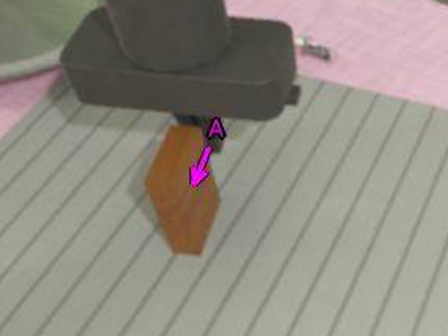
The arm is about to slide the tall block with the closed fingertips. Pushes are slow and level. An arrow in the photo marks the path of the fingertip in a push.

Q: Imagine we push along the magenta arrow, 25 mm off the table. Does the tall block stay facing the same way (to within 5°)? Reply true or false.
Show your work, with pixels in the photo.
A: The push goes from (208, 148) to (194, 182).
In the photo, it goes mostly down.
The center of mass is at (186, 192). Projected to the push's height, it's at (188, 199).
The push's line passes through the center of mass.
Pushing down, through the center of mass, slides it with almost no turn.
Answer: true
